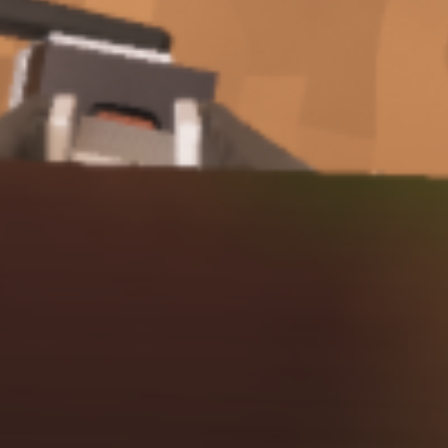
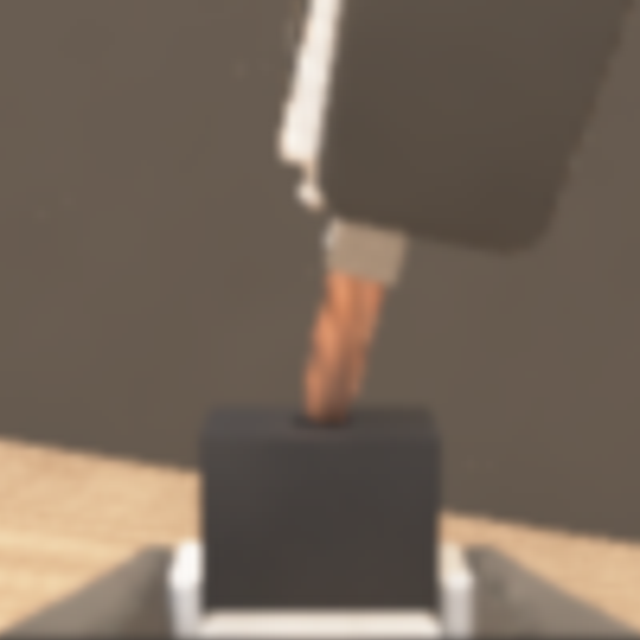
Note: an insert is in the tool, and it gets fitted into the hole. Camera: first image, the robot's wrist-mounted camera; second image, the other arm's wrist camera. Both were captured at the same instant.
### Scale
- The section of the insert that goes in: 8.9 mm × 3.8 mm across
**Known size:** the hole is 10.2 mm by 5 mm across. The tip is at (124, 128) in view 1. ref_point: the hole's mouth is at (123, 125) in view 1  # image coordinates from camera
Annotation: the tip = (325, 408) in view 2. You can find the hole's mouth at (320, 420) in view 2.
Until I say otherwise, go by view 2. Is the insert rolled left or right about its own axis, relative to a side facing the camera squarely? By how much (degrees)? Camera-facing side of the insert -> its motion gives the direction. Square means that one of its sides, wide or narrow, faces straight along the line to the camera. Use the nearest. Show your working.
Across its tip, its midline runs from (308, 404) to (342, 412)
Square to the camera, that would run from (308, 404) to (342, 413)
So it's rolled about 2° right
Answer: Right, 2 degrees
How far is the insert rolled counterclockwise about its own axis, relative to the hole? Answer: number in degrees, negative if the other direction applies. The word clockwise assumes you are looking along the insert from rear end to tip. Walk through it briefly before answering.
Across its tip, its midline runs from (308, 404) to (342, 412)
Matched to the hole, that would run from (308, 405) to (342, 412)
So it's rolled about 1° clockwise
Answer: -1
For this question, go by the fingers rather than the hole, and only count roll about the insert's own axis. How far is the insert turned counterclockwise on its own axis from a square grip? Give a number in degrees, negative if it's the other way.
-10
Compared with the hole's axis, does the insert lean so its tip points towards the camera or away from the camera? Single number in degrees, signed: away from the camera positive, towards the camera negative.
12
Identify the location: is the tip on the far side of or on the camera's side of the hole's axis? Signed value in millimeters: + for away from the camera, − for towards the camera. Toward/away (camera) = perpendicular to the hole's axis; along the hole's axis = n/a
0.0
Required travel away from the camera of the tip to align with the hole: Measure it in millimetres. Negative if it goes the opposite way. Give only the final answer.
0.0
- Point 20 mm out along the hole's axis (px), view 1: (162, 121)
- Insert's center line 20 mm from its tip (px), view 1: (123, 157)
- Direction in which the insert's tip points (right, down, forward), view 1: [0.00, -0.20, 0.98]
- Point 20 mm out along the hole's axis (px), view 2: (320, 158)
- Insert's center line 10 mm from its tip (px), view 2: (355, 286)
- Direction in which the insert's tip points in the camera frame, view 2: [-0.23, 0.89, 0.39]
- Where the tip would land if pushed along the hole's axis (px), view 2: (325, 420)
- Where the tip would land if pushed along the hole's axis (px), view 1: (122, 128)
